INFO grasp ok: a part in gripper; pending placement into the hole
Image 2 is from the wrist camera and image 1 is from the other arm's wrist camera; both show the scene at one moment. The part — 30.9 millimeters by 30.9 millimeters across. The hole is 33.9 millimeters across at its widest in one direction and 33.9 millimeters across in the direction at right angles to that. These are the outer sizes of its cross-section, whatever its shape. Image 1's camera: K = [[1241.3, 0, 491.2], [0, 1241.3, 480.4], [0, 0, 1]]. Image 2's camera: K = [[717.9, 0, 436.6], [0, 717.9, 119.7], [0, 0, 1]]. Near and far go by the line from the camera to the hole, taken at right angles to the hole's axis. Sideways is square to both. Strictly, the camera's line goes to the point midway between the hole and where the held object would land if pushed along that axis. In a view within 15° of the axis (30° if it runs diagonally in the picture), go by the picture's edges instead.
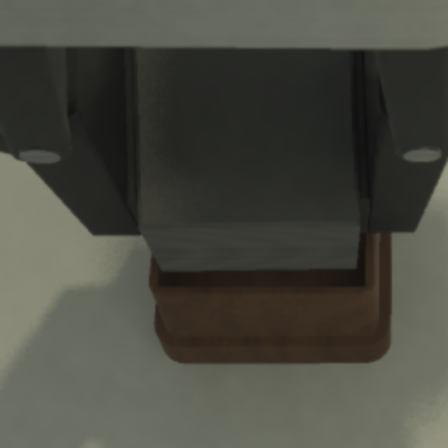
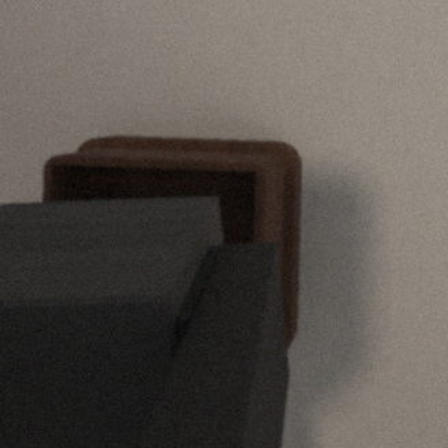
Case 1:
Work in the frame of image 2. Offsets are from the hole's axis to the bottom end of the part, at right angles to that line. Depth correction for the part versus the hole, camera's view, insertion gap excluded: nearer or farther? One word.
nearer

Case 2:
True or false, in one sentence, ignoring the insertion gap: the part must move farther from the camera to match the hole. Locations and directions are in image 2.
False, it must not move farther from the camera.

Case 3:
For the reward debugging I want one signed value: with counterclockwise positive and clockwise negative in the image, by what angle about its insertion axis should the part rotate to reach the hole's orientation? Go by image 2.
-3°

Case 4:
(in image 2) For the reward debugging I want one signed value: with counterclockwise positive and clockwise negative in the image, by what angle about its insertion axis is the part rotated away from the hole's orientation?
3°

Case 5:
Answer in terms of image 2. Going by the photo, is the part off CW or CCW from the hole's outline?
It's off 3° CCW.

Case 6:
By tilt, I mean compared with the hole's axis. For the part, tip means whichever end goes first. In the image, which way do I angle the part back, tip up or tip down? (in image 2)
Tip down

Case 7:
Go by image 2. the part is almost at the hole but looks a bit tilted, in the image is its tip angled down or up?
its tip is angled up.
